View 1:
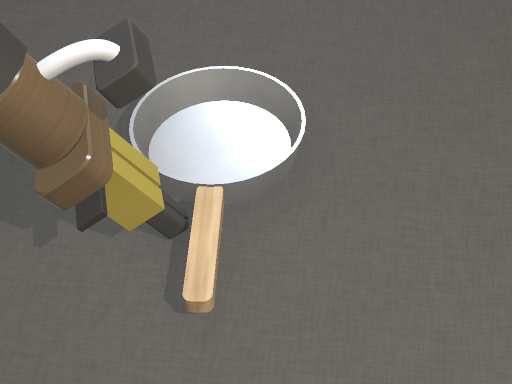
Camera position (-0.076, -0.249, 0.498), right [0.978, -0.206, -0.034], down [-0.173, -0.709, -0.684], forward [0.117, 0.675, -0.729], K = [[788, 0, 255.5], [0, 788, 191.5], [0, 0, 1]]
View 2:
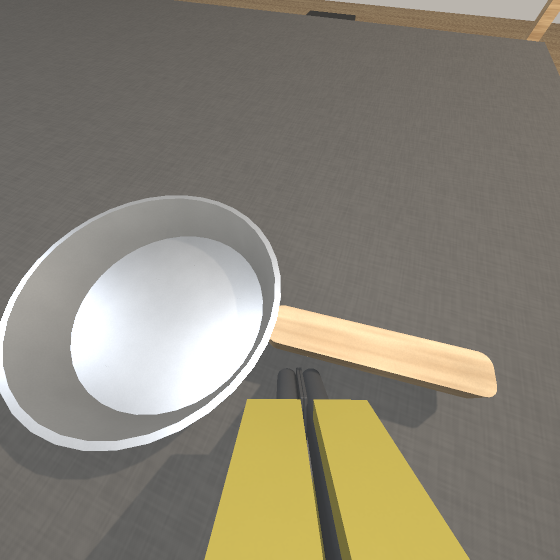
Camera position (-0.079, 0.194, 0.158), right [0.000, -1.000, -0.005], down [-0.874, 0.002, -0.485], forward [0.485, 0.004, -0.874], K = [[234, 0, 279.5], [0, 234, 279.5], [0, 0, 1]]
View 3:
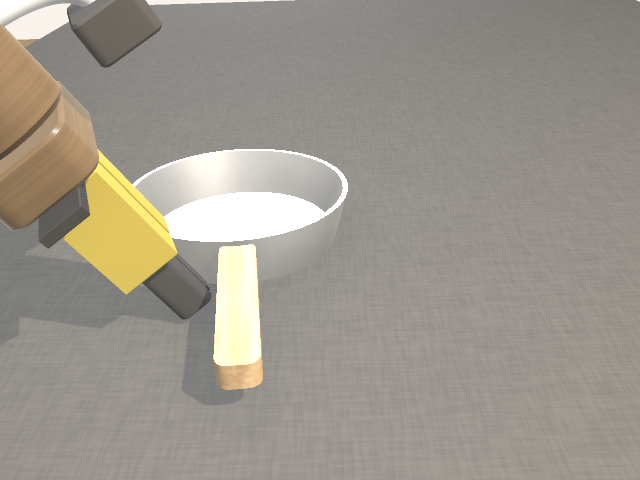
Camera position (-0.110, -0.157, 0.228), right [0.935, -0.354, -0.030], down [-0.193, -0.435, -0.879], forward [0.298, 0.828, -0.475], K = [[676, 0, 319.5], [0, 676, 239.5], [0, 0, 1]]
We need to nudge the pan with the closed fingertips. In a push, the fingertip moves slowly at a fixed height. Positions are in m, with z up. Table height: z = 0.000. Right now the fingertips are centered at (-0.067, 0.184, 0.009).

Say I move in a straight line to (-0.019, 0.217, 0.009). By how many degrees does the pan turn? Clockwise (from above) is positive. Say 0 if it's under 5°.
-15

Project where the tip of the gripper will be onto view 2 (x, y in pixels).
(247, 309)
